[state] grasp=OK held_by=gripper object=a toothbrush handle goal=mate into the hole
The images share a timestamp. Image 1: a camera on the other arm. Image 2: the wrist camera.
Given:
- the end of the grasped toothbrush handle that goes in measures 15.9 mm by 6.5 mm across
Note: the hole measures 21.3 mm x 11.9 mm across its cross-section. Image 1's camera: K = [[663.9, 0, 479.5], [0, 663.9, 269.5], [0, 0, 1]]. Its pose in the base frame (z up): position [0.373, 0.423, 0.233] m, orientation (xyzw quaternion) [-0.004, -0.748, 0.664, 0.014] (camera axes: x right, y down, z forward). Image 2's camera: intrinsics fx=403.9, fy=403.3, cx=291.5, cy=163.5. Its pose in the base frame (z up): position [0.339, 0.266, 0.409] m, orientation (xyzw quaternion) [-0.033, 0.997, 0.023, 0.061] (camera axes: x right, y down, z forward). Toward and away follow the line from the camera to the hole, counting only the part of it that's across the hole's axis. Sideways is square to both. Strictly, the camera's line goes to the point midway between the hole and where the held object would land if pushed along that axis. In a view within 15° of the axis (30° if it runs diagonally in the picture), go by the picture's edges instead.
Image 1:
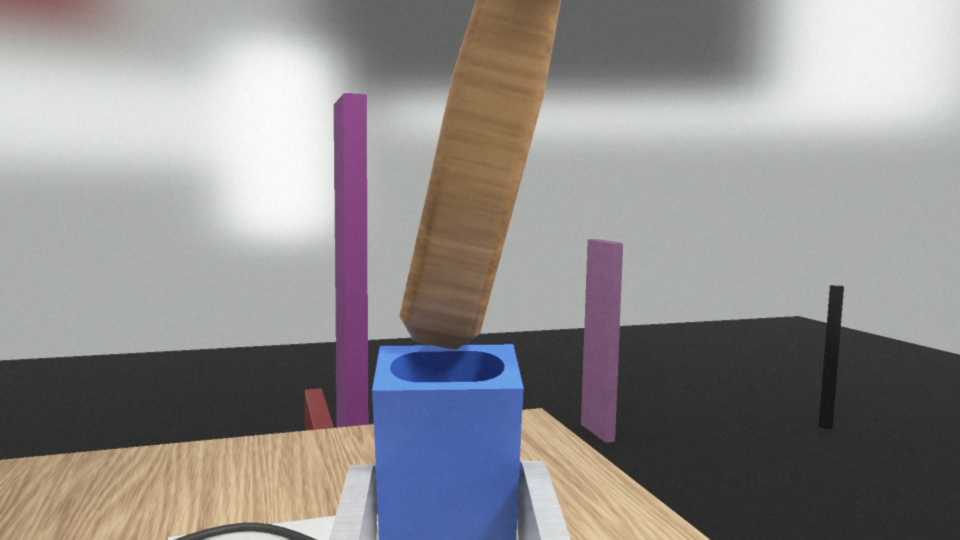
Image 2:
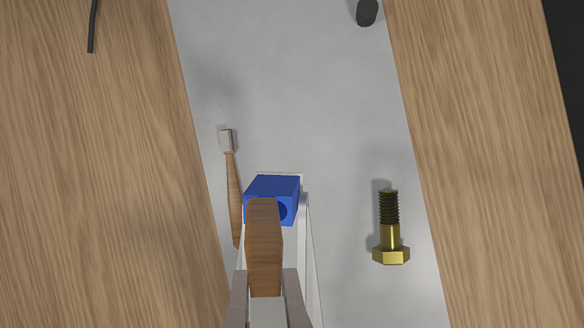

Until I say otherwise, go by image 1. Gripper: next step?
Tilt the toothbrush handle's rear end 13° left, pivoting on its leading end. Move the toothbrush handle 2 mm right and 6 mm towards the camera. Then push it straight in.
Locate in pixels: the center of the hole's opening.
[447, 366]
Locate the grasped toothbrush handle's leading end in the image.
[435, 341]
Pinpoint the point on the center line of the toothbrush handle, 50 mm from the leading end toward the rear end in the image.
[499, 81]
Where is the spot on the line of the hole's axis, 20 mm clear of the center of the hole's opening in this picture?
[447, 265]
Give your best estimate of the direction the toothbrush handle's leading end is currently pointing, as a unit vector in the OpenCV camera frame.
[-0.24, 0.92, 0.32]
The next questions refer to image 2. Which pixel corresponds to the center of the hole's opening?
[267, 210]
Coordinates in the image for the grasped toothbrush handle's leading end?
[262, 200]
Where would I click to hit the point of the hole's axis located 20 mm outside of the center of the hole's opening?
[259, 226]
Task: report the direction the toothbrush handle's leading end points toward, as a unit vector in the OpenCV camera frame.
[-0.08, -0.27, 0.96]
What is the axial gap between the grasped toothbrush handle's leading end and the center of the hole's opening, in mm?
2 mm
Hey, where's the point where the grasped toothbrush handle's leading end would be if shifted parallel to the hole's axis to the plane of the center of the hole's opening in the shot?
[262, 199]
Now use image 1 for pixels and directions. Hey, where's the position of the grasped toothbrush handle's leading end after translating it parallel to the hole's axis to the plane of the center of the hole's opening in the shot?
[435, 350]
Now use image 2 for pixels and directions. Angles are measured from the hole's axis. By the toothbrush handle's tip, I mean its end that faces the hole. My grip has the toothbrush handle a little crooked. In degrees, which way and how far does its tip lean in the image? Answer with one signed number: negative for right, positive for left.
11°
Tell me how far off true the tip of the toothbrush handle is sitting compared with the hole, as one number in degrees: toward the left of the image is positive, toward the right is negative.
11°
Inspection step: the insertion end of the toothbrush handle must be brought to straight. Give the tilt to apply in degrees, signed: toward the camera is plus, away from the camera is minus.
6°
